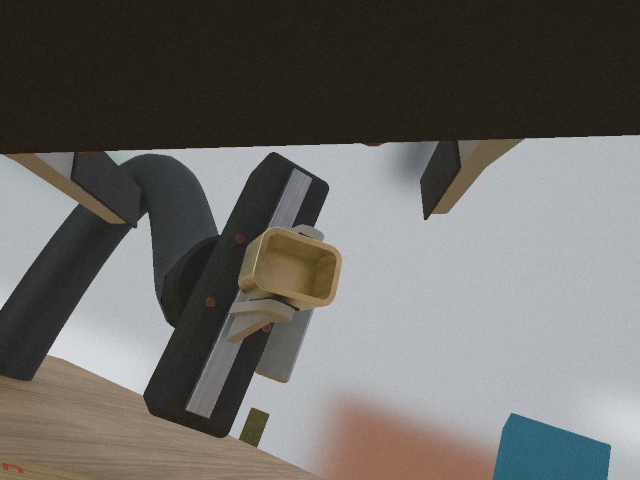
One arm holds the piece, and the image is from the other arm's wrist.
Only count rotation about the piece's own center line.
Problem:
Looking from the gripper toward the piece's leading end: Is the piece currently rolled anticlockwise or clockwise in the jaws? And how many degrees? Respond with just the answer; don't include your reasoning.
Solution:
Clockwise, 9°
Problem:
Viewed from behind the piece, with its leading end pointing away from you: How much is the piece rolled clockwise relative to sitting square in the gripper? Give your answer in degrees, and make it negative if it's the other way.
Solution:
9
